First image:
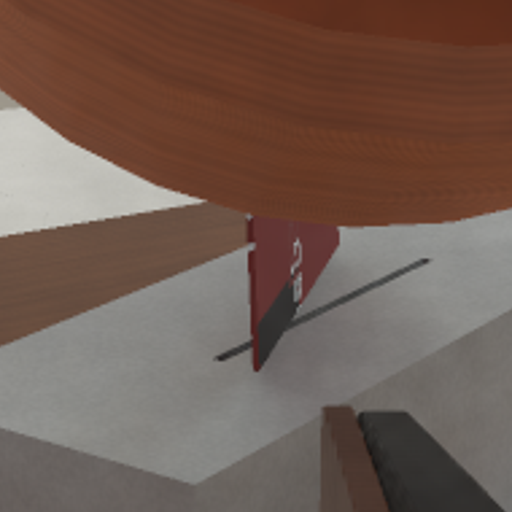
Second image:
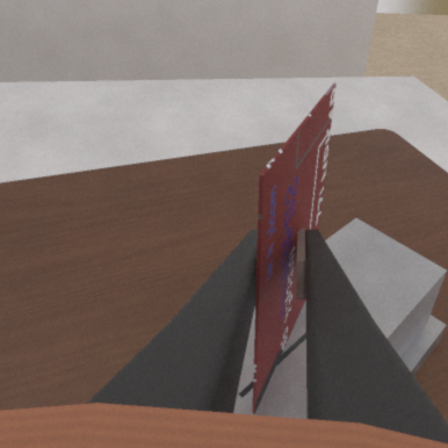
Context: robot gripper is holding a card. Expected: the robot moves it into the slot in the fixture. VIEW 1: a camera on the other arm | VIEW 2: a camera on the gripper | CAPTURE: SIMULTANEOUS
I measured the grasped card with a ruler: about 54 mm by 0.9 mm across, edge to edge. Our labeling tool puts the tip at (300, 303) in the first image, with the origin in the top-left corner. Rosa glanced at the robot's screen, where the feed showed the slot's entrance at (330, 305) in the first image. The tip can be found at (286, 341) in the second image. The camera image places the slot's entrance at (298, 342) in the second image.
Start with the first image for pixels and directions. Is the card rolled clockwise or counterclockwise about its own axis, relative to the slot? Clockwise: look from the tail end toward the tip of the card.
counterclockwise

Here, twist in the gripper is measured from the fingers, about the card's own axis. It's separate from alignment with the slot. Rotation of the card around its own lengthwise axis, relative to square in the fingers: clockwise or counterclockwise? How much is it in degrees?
clockwise, 19°

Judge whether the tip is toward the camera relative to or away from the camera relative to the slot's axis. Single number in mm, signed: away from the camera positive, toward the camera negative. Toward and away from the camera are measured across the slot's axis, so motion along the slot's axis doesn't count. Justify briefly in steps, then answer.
The first image: tip at (300, 303), slot at (330, 305)
The second image: tip at (286, 341), slot at (298, 342)
Let g be the gap along the axis, d the offset away from the first image's camera, and s the offset to the right in the first image
s ≈ -4.4 mm
In the first image it looks 0.3 mm out along the axis: 0.95 g + 0.31 d = 0.3
In the second image it looks -0.6 mm out along the axis: 0.61 g + 0.79 d = -0.6
Solving: g = 0.8 mm, d = -1.3 mm
=> -1.3

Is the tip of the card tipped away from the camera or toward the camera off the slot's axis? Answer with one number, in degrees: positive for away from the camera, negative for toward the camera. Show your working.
Tip at (300, 303)
10 mm back along its center line: (297, 235)
If it were straight, that would be at (300, 235)
The difference has a component of 0.4 px toward the camera
At about 1.99 px/mm, that's 0.4 / 1.99 = 0.2 mm
Its tail end leans asin(0.2 / 10) = 1° that way, so its tip points away from the camera
=> 1
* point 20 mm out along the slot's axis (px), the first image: (331, 169)
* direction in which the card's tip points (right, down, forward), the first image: [0.06, 0.97, 0.24]
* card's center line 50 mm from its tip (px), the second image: (295, 231)
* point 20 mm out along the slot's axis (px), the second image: (305, 302)
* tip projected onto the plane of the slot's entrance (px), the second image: (285, 343)
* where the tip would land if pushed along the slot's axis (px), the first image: (300, 308)
